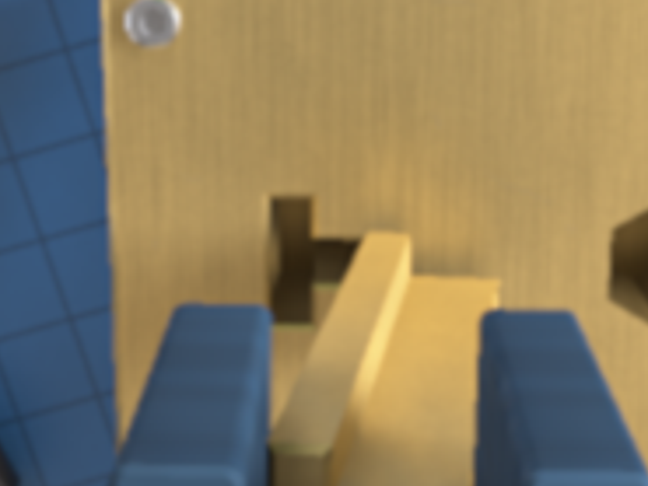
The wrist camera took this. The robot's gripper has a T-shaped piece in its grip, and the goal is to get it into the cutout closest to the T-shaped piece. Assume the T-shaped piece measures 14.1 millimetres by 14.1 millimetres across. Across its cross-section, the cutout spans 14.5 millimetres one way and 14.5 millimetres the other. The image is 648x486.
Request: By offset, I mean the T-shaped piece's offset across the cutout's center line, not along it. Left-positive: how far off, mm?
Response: -10.6 mm
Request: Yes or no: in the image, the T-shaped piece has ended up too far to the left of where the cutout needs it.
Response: No
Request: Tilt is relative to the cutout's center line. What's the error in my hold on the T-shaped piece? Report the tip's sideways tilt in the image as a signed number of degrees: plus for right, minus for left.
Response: 6.2°
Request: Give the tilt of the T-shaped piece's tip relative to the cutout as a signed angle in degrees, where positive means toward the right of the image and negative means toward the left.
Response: +6.2°
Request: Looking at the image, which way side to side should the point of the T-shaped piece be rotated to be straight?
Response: Left
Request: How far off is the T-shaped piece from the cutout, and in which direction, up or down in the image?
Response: 2.6 mm down
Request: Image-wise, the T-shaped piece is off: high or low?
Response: Low
